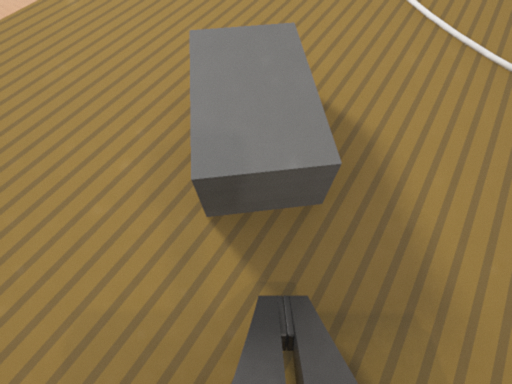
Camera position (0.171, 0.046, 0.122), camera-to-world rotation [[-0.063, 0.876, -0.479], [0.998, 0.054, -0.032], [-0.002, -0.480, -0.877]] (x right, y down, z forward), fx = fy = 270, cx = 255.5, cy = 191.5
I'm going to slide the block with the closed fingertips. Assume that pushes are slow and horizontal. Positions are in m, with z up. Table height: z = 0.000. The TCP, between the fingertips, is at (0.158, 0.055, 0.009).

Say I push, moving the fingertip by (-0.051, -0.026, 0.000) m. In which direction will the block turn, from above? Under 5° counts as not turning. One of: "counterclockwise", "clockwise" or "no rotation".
clockwise

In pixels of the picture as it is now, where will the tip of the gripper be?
(229, 185)

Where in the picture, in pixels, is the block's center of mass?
(253, 113)

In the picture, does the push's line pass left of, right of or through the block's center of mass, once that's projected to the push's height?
Left of it

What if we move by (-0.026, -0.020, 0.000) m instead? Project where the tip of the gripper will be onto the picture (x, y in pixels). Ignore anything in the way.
(237, 235)

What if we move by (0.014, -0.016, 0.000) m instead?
(237, 338)
